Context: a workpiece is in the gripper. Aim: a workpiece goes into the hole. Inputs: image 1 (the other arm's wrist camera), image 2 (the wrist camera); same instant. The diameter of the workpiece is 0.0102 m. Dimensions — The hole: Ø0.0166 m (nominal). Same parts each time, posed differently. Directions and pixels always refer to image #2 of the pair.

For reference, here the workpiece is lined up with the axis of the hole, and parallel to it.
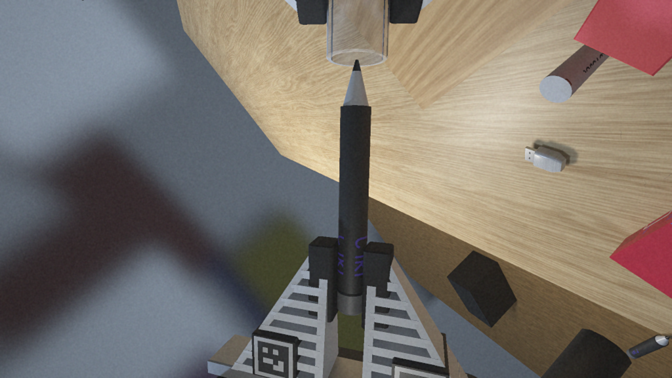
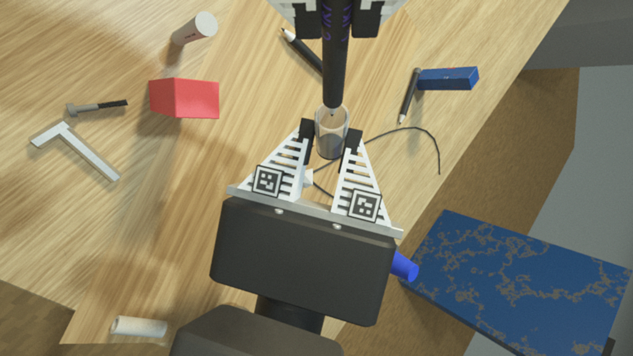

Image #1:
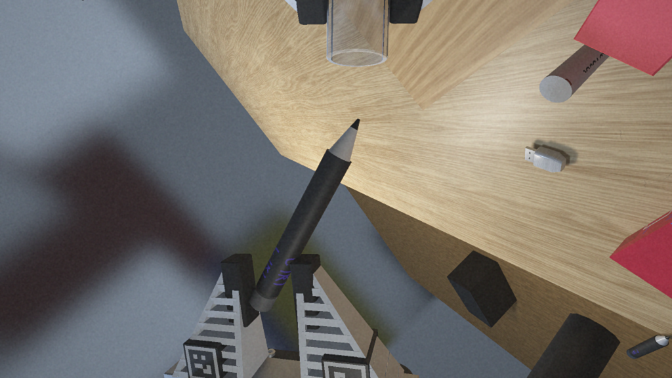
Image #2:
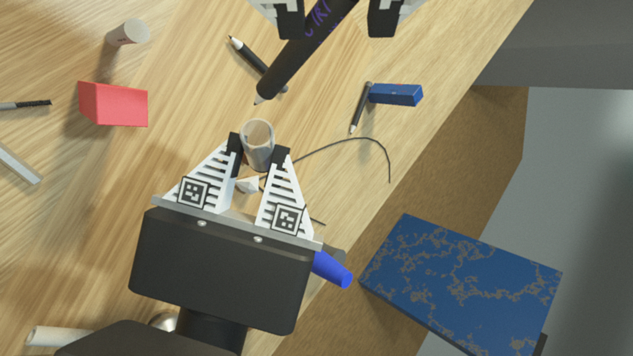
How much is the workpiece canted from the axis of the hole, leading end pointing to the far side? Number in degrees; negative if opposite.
8
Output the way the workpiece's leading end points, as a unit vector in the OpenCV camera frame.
[-0.55, 0.27, 0.79]

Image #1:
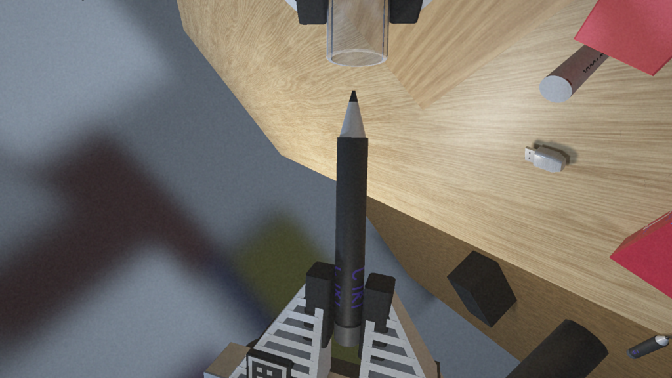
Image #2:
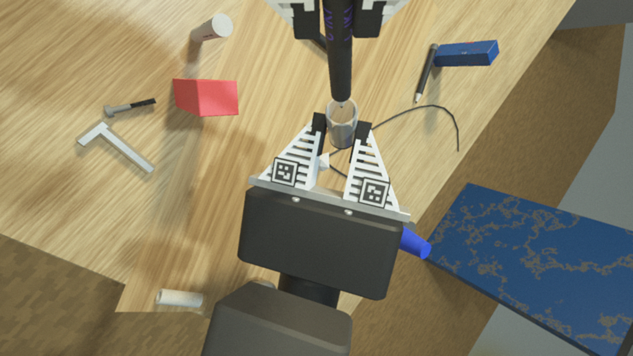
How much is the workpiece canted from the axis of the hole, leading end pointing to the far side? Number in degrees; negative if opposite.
0
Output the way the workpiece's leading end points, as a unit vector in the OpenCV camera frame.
[0.10, 0.25, 0.96]

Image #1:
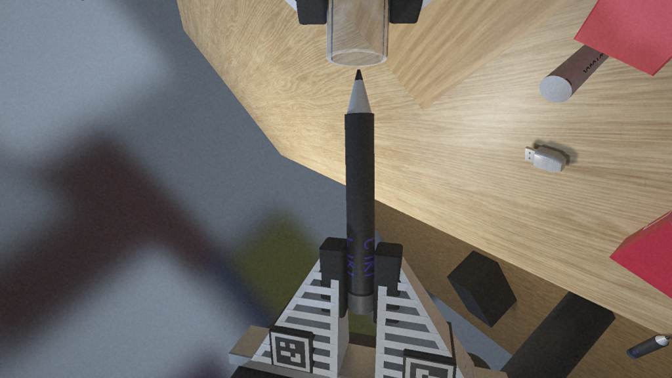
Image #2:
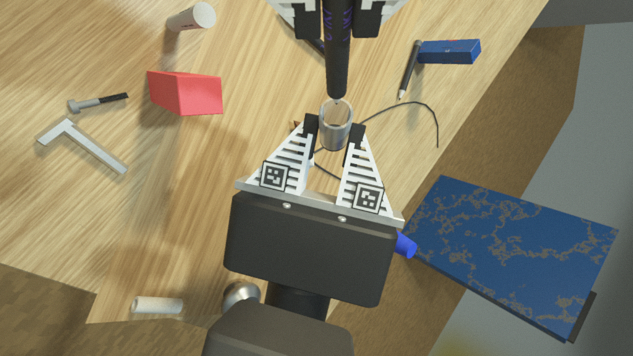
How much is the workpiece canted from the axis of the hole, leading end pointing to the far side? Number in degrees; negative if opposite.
0
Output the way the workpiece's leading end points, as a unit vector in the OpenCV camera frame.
[0.06, 0.22, 0.97]

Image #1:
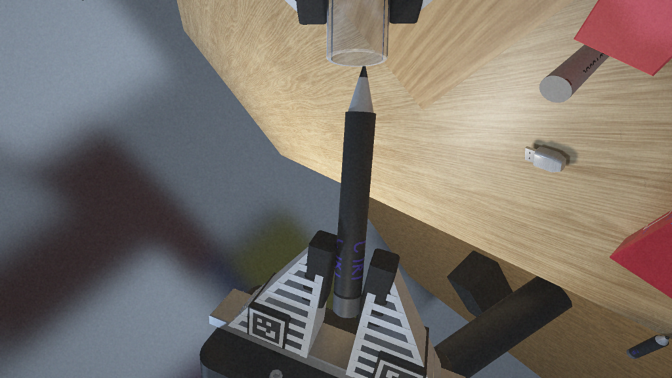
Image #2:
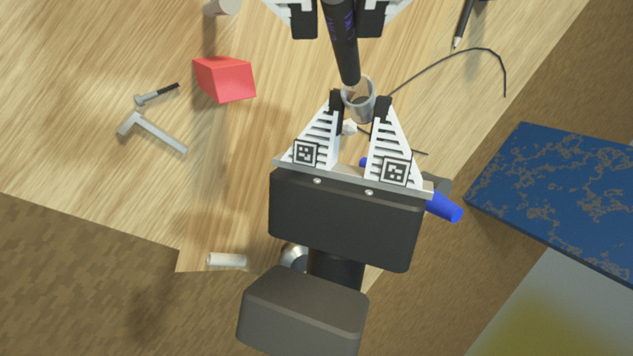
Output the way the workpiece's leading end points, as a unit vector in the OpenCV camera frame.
[0.19, 0.07, 0.98]
